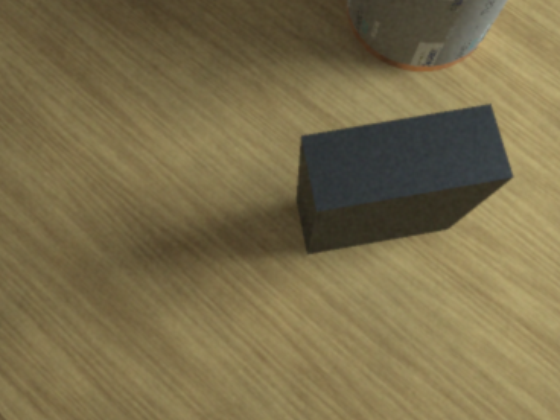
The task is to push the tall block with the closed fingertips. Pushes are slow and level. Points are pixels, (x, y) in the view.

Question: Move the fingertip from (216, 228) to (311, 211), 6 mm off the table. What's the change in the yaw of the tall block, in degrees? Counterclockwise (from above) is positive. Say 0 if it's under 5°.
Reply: 0
